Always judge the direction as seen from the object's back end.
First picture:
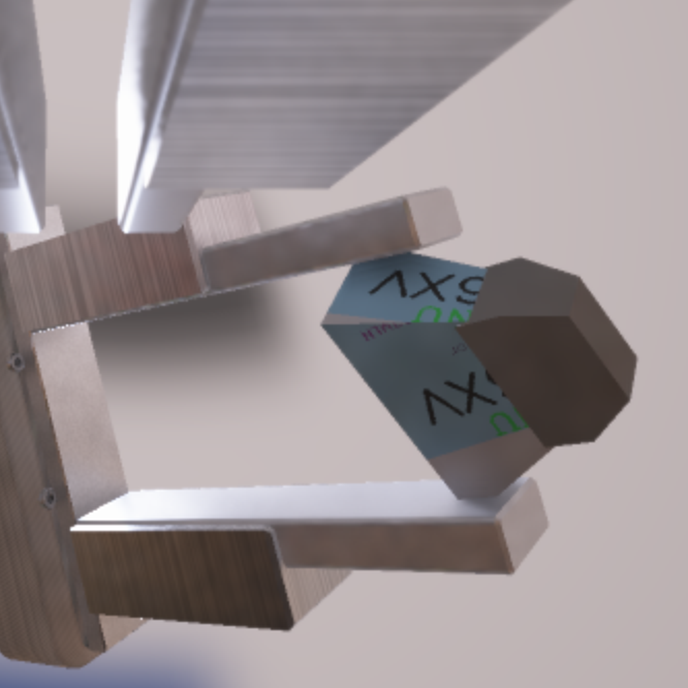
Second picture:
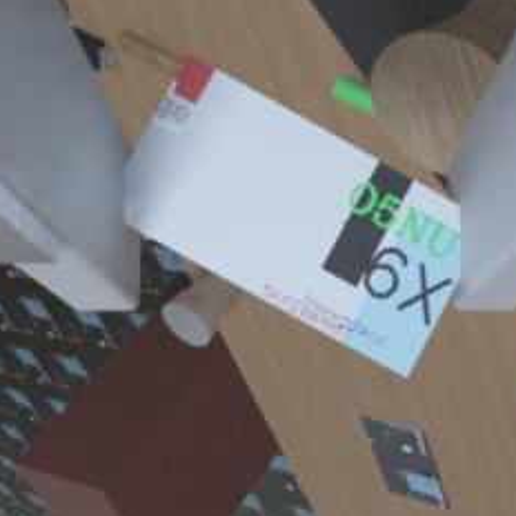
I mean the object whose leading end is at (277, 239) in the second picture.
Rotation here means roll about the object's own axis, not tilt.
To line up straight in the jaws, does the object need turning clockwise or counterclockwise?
Counterclockwise

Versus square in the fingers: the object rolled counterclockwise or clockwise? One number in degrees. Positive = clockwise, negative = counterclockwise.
29
